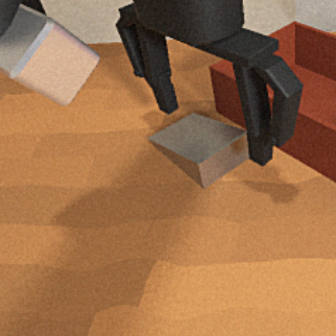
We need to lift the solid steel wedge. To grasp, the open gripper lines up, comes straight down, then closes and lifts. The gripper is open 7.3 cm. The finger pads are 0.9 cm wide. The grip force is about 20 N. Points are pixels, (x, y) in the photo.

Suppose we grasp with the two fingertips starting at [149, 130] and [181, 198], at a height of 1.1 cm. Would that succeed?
No.
